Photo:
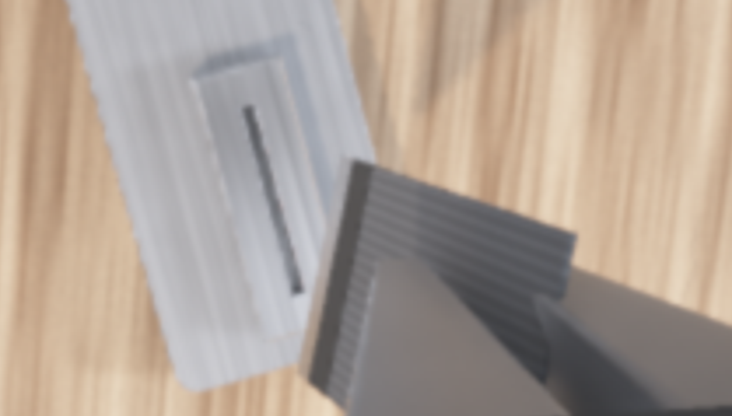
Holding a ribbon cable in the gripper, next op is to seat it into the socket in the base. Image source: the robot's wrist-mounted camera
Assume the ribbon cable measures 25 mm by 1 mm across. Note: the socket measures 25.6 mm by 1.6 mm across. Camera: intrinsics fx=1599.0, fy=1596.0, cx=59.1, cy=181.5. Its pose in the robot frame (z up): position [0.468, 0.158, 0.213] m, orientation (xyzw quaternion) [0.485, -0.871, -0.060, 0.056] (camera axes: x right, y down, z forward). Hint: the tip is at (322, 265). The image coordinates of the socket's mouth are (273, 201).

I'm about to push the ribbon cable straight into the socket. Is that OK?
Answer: Not yet. Swing the ribbon cable's back end 6° to the left, pivoting on its tip. Roll it 27° anticlockwise, as seen from its back end. Move the ribbon cable 0.0006 m to the left and 0.0023 m toward the top of the picture. Then guide it straight in.
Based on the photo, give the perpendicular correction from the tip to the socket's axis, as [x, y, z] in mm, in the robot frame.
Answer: [2.3, -0.7, 0.0]
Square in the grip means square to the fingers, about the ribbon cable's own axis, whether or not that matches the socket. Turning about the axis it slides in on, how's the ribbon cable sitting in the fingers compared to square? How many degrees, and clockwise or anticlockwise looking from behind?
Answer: 15 degrees clockwise
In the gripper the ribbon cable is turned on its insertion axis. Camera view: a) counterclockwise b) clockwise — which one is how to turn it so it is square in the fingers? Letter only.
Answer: a
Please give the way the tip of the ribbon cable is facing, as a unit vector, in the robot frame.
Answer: [0.03, 0.11, -0.99]
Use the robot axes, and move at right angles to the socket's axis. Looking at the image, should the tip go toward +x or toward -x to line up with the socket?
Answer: +x
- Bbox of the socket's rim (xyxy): [241, 104, 305, 297]
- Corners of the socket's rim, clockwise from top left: (241, 108), (253, 104), (305, 293), (293, 297)
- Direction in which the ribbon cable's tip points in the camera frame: [-0.15, -0.13, 0.98]
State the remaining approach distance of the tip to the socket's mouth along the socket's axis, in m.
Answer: Can't tell exactly when looking along the axis: about 0.0200 to 0.0420 m. A side view would settle it.
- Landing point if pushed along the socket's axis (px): (278, 219)
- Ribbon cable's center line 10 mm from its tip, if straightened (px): (341, 285)
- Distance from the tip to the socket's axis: 0.0024 m
